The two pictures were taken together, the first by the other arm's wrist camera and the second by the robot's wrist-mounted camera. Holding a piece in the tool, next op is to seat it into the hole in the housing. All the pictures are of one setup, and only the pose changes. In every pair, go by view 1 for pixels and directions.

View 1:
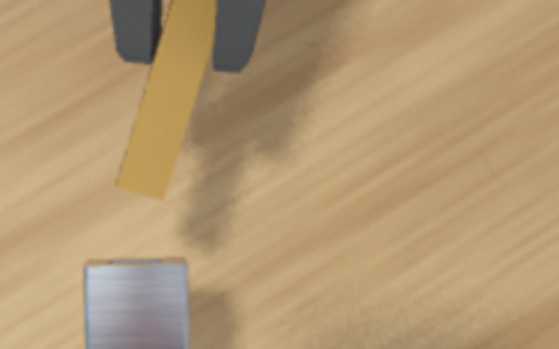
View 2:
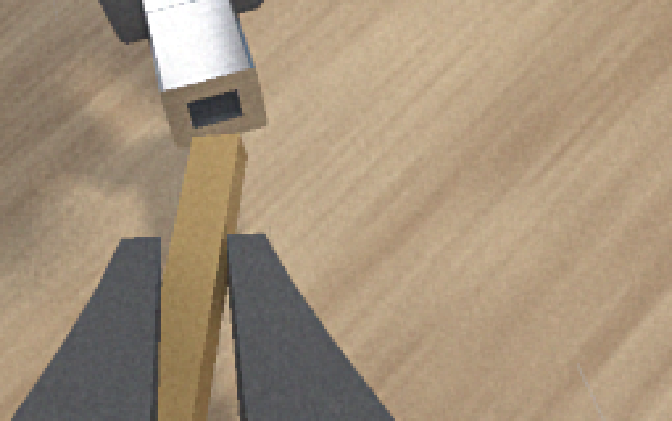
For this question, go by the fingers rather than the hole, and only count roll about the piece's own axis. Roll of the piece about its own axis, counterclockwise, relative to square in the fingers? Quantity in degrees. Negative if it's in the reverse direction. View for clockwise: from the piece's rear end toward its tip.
15.1

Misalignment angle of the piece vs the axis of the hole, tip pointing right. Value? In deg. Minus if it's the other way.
-18.4

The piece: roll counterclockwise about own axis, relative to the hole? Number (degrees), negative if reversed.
4.4

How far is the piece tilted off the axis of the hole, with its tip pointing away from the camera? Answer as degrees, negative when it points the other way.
-0.2

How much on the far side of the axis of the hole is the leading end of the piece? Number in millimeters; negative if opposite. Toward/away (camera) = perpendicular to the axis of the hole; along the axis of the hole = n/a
-2.2

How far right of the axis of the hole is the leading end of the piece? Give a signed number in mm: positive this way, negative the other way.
0.8

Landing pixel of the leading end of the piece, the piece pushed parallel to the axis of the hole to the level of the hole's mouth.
[140, 262]

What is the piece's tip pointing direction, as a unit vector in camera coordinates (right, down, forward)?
[-0.29, 0.95, 0.08]

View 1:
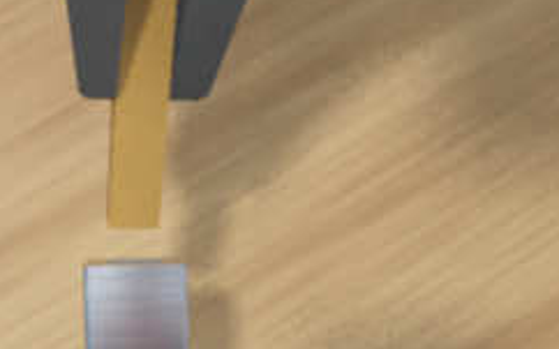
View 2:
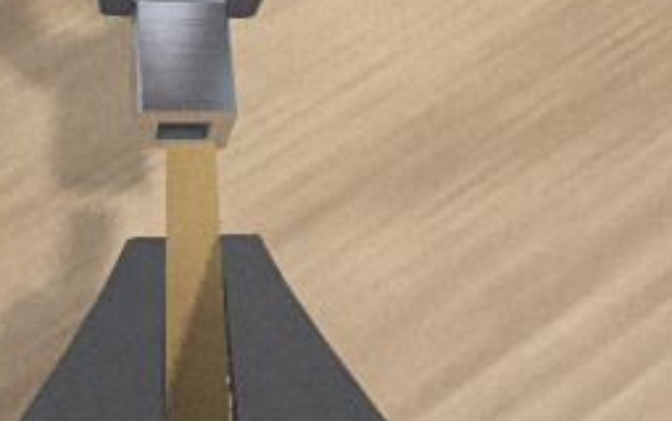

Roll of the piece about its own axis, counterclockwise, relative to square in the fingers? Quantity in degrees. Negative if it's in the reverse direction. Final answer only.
0.0

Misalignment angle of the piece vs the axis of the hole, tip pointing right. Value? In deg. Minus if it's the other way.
-4.4

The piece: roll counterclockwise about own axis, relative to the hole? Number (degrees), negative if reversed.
7.6

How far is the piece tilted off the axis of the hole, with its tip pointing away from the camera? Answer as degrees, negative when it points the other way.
22.1

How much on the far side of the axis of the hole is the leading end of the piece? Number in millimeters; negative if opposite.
-4.9

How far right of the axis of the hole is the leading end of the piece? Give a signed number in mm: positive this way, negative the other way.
-0.4

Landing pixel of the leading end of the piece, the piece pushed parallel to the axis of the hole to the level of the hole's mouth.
[133, 264]

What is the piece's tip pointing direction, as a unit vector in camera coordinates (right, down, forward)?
[-0.06, 0.88, 0.46]

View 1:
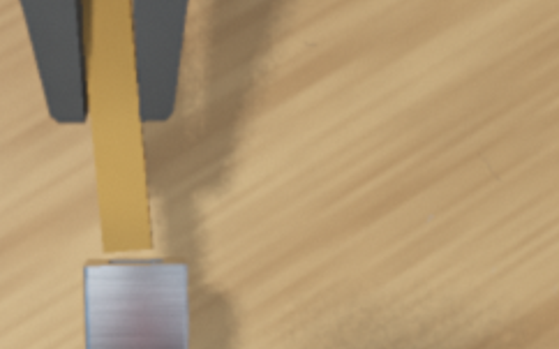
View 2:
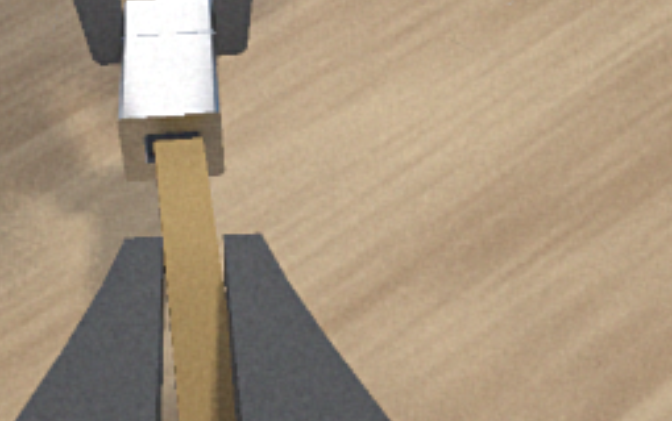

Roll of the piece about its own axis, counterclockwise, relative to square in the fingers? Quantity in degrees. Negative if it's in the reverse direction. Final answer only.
-0.1

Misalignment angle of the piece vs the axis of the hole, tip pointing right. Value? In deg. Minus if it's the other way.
3.8

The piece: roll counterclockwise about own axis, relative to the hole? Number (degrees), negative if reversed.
-3.1

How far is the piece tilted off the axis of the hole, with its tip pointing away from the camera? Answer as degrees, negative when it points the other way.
-2.7

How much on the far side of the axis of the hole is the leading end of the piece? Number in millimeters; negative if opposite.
-0.7

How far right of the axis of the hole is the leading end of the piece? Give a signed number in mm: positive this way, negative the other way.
-1.2

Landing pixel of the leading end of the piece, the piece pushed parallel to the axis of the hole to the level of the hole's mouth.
[128, 262]

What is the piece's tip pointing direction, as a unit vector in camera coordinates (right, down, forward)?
[0.09, 0.99, 0.05]
